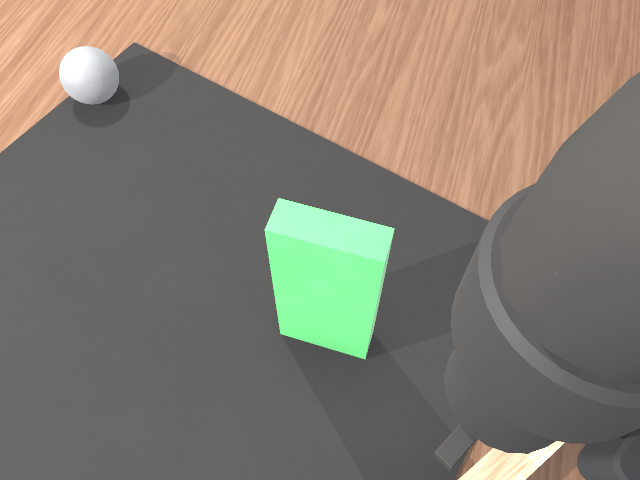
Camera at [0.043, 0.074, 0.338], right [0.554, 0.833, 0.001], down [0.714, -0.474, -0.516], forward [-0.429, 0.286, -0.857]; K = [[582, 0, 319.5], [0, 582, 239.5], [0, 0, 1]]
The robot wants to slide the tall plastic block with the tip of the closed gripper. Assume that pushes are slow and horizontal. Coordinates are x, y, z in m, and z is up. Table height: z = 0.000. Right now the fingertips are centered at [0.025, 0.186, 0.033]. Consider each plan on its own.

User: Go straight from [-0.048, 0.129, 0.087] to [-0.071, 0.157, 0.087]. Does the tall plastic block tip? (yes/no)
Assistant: yes

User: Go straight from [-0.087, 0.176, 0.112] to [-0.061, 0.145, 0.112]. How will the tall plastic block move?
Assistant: It starts to tip over.
